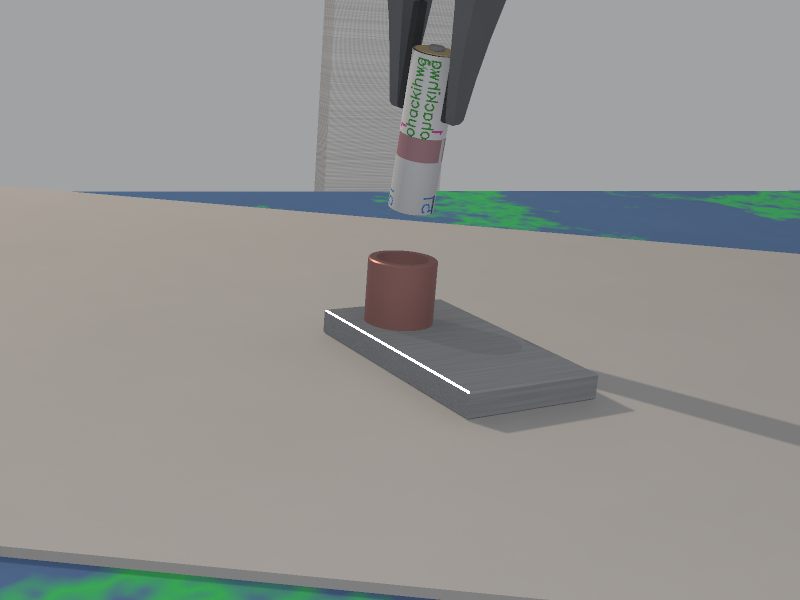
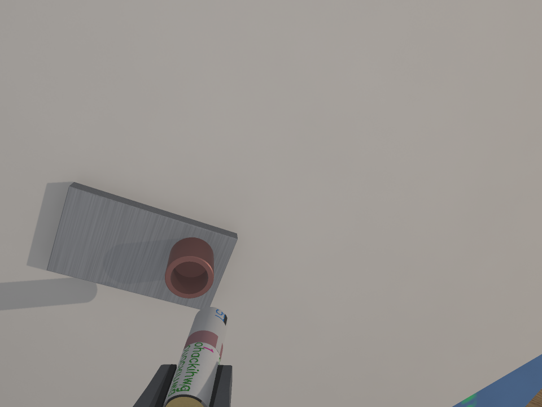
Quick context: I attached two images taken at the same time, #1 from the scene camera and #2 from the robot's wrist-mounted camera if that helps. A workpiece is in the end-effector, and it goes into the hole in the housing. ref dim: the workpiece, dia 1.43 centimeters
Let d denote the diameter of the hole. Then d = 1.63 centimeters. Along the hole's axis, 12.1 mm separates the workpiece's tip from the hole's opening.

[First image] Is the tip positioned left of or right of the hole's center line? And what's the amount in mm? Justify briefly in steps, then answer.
Tip at (410,208), hole at (403,258)
Gap along the axis ≈ 12.1 mm
Pushed straight in, it lands at (407,246)
Its miss has a component of 3.4 px right
Scale that way ≈ 3.24 px/mm
Offset = 3.4 / 3.24 = 1.0 mm
So: Right, 1.0 mm
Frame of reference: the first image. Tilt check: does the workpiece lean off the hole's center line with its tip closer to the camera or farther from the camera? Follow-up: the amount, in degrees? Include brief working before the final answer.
If it were straight, the workpiece would be seen about 79° from end-on
It's seen about 71° from end-on
Its tail end leans 79 - 71 = 8° closer to the camera, so its tip points farther from the camera
So: Farther, 8°
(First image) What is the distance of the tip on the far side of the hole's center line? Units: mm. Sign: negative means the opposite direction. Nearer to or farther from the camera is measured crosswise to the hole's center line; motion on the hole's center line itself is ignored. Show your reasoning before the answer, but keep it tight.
The first image: tip at (410,208), hole at (403,258)
The second image: tip at (211,321), hole at (189,278)
Let g be the gap along the axis, d the offset away from the first image's camera, and s the offset to the right in the first image
s ≈ 1.1 mm
In the first image it looks 15.6 mm out along the axis: 0.97 g + 0.23 d = 15.6
In the second image it looks 11.1 mm across the axis (right is positive): 0.69 d - 0.72 s = 11.1
Solving: g = 12.0 mm, d = 17.2 mm
So: +17.2
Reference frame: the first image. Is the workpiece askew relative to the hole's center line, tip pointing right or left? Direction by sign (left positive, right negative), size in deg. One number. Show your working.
Tip at (410,208)
50 mm back along its center line: (436,50)
If it were straight, that would be at (423,45)
The difference has a component of 13.5 px right
At about 3.35 px/mm, that's 13.5 / 3.35 = 4.0 mm
Its tail end leans asin(4.0 / 50) = 5° that way, so its tip points left
So: +5
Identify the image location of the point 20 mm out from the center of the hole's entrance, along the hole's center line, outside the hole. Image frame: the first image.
(408,192)
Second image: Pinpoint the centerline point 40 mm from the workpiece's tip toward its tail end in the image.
(192,390)
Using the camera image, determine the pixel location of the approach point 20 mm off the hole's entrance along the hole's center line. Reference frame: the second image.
(186,304)
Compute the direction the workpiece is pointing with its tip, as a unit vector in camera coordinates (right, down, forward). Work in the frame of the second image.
[0.01, -0.27, 0.96]
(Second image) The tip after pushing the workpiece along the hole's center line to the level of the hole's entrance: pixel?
(211,304)
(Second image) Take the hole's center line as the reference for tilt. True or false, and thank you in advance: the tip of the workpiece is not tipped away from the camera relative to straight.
False
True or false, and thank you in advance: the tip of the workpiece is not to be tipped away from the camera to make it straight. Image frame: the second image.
True
